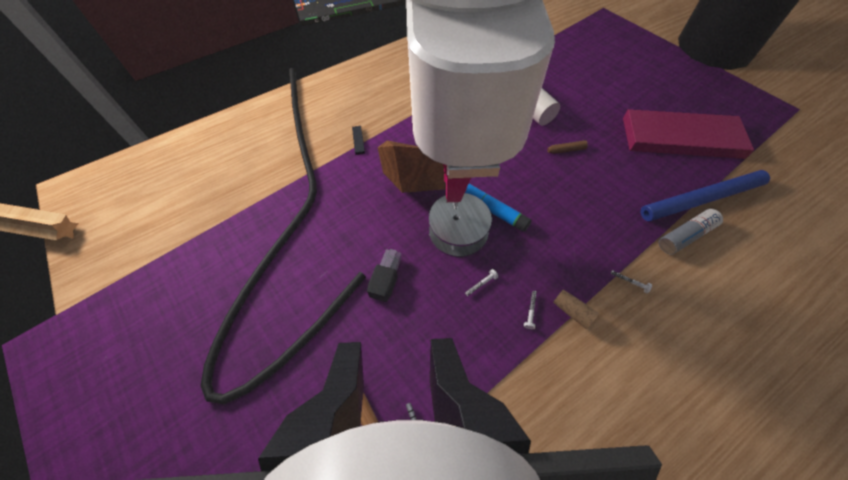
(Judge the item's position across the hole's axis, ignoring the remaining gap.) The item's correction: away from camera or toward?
Toward the camera.

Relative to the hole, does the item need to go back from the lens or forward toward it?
Forward toward the lens, 4 mm.

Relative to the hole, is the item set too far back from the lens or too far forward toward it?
Too far back from the lens, 4 mm.
